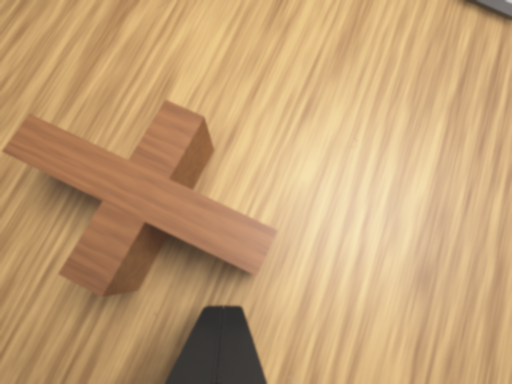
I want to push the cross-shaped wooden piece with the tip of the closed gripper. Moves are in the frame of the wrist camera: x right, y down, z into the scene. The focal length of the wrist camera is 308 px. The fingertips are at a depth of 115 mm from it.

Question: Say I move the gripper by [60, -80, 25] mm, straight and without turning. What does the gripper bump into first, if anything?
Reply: The cross-shaped wooden piece
